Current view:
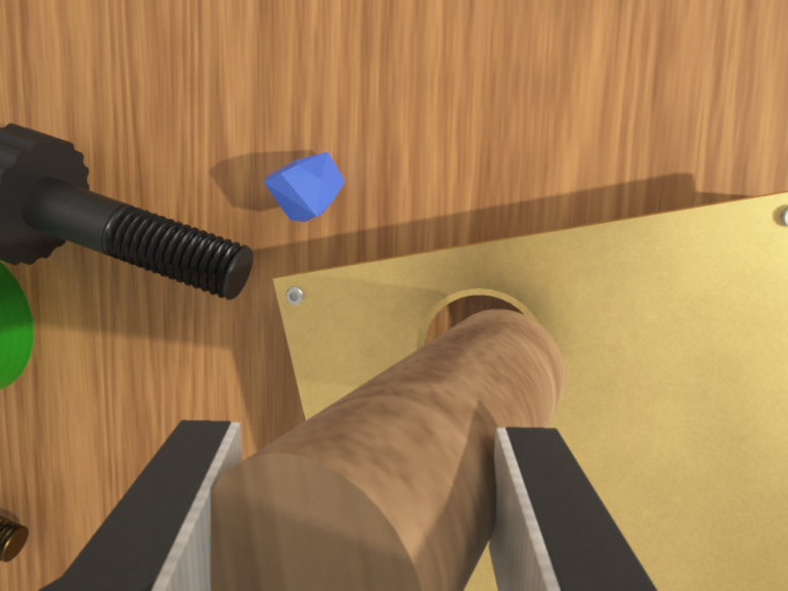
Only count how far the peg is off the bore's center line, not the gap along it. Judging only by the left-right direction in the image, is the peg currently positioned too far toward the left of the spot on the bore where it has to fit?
No

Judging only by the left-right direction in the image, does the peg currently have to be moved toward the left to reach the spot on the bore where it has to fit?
Yes

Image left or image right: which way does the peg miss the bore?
Image right

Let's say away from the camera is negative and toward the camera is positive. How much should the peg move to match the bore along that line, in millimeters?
-1.1 mm

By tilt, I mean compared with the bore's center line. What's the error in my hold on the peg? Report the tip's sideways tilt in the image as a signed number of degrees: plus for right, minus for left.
14°

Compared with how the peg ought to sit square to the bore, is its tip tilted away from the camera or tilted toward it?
Away from the camera

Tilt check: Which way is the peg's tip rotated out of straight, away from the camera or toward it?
The tip is rotated 5° away from the camera.
